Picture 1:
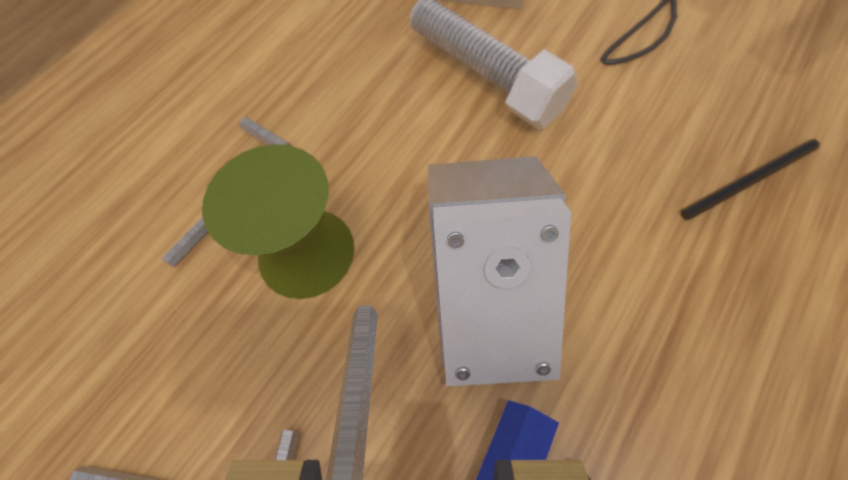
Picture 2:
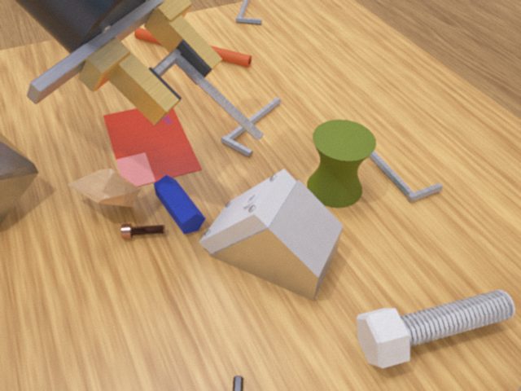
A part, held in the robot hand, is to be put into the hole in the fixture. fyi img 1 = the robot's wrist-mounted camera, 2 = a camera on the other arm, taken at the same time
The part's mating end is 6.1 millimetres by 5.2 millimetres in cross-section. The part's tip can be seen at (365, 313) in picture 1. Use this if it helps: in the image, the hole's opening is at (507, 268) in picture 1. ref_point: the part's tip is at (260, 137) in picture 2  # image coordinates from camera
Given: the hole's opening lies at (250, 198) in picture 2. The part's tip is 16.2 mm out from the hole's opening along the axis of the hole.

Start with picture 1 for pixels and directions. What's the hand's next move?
Tilt the part's rear end 2.3 deg closer to the camera, pivoting on its tip. Twist it 4.5 deg counterclockwise, as seen from its rear end. Move the part 37.7 mm right and 0.8 mm closer to the camera. Then slide it straight in.
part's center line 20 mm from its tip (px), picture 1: (358, 372)
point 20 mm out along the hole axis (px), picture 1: (521, 311)
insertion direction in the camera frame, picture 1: [0.00, -0.44, 0.90]
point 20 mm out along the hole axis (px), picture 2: (224, 172)
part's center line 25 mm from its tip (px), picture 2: (229, 107)
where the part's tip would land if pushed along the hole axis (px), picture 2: (279, 157)
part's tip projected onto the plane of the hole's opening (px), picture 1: (372, 278)
